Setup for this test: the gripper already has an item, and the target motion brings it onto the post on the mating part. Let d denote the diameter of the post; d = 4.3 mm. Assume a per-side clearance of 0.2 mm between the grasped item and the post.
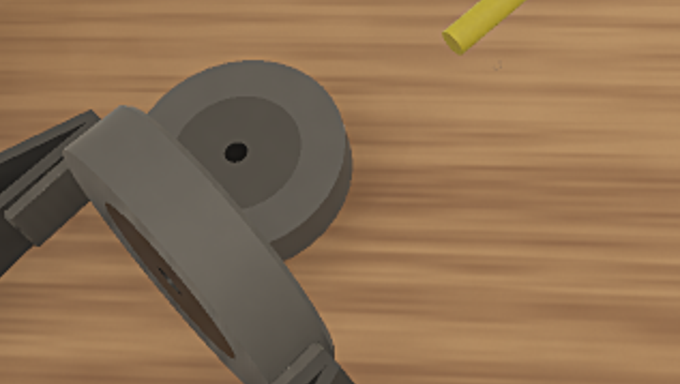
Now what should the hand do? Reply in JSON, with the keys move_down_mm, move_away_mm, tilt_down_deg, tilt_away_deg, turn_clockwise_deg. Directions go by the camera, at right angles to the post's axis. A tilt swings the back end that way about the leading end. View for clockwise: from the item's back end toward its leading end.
{"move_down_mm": 0.1, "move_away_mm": 0.2, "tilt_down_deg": 0, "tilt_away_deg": 0, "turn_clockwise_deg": 0}
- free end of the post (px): (452, 43)
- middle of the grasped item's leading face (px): (228, 231)
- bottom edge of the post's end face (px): (462, 55)
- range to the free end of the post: 22.2 cm
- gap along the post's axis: 0.0411 m
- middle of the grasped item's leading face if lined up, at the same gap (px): (228, 232)
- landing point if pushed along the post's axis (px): (452, 42)
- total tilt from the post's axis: 0°
